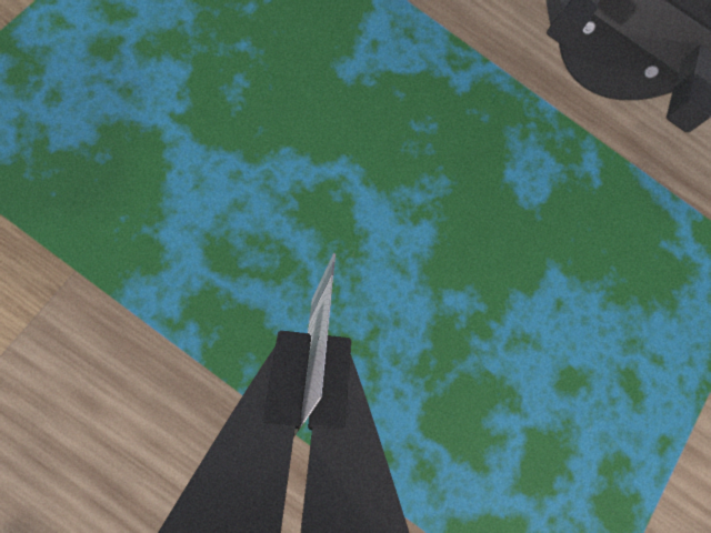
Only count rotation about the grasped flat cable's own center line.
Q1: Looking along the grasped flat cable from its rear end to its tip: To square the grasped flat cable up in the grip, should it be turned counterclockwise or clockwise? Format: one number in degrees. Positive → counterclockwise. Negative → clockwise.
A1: 13
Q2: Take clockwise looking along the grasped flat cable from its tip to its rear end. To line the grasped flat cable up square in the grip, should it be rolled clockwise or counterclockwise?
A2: clockwise
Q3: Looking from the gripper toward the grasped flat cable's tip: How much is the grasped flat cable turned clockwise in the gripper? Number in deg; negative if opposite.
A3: 13
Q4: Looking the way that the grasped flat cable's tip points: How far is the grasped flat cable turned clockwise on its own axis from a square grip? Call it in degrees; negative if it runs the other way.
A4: 13
